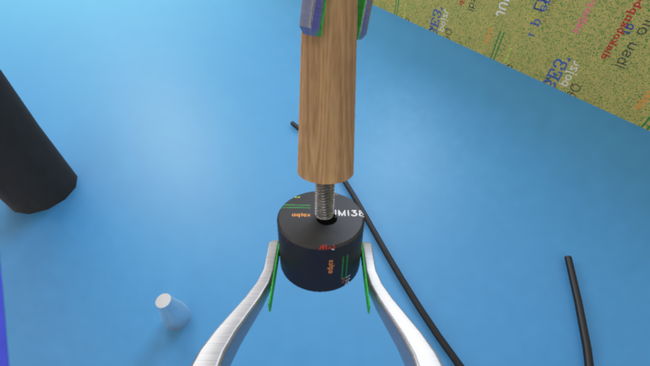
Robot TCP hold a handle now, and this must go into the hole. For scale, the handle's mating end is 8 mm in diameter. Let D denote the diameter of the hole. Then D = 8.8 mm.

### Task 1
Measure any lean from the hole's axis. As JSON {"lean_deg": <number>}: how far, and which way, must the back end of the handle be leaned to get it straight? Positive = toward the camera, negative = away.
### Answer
{"lean_deg": 6}
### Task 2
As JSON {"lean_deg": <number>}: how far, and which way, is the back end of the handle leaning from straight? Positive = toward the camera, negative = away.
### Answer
{"lean_deg": -6}
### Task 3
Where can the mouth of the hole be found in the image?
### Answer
[326, 218]
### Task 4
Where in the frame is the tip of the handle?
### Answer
[324, 215]
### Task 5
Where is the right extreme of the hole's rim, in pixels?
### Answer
[337, 218]
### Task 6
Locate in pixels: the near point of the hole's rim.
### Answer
[326, 225]
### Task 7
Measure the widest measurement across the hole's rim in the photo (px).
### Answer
21
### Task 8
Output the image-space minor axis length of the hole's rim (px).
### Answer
14
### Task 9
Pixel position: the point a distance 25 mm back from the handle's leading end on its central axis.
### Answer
[325, 161]
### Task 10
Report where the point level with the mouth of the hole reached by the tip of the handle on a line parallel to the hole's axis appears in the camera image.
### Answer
[324, 216]
